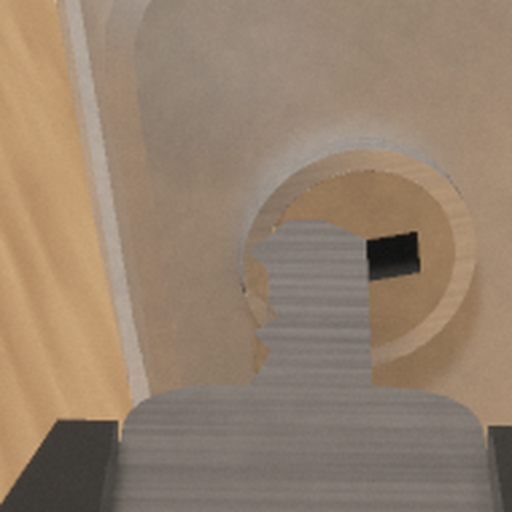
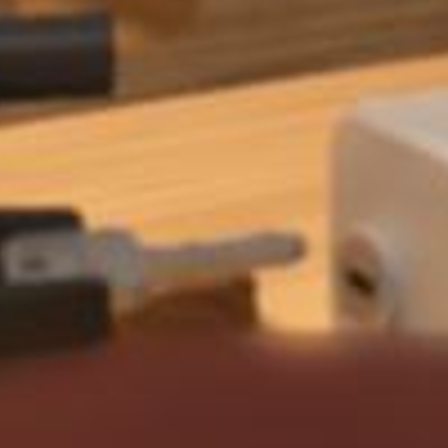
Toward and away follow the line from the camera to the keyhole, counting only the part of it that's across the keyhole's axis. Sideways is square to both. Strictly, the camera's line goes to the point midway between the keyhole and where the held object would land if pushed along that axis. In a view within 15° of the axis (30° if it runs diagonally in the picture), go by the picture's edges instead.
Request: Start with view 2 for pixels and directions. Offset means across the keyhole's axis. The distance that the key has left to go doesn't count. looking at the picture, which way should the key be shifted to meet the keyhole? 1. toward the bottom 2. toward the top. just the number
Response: 1
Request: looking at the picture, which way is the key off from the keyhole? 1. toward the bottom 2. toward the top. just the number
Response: 2
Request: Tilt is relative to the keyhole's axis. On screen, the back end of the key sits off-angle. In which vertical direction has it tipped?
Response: Up
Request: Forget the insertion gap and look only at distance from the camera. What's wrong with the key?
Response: Too far from the camera.
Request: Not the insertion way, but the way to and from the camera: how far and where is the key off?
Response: 2.0 mm too far from the camera
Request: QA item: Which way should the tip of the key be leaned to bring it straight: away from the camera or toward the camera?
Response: The tip should be leaned 9.4° away from the camera.
